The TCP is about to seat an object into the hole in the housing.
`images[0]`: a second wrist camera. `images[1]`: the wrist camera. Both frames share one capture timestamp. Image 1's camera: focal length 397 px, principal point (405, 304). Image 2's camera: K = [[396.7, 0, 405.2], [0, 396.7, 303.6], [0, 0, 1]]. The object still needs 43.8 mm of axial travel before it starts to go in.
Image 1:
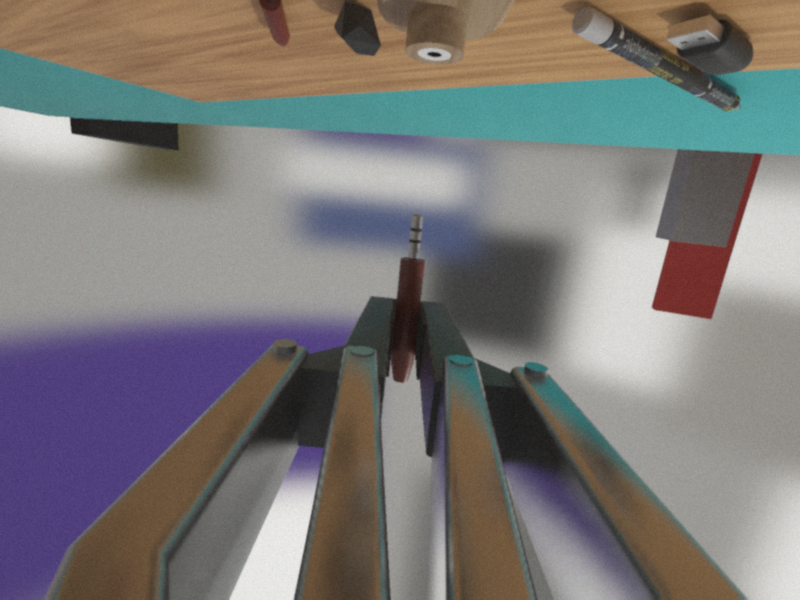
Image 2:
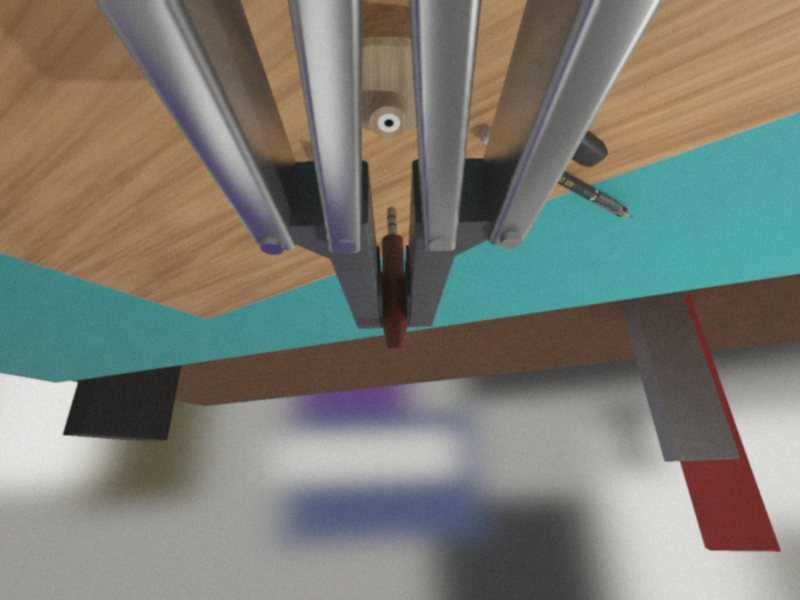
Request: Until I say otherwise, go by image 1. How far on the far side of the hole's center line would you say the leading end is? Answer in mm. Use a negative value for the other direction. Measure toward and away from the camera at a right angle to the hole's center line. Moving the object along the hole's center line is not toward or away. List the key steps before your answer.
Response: Image 1: leading end at (417, 214), hole at (434, 54)
Image 2: leading end at (391, 208), hole at (389, 123)
Let g be the gap along the axis, d the offset away from image 1's camera, and s the offset to the right in image 1
s ≈ 0.0 mm
In image 1 it looks 41.7 mm out along the axis: 0.95 g + 0.3 d = 41.7
In image 2 it looks 29.3 mm out along the axis: 0.67 g + 0.74 d - 0.02 s = 29.3
Solving: g = 44.0 mm, d = -0.2 mm
Answer: -0.2
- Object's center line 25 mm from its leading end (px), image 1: (409, 293)
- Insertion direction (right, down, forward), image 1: [0.10, -0.96, -0.25]
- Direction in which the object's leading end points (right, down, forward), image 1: [0.10, -0.96, -0.25]
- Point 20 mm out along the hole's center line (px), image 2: (390, 159)
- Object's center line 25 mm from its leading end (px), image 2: (393, 266)
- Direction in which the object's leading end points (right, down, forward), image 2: [-0.04, -0.92, 0.40]
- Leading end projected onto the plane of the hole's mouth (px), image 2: (389, 123)
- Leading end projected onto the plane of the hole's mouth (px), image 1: (434, 54)
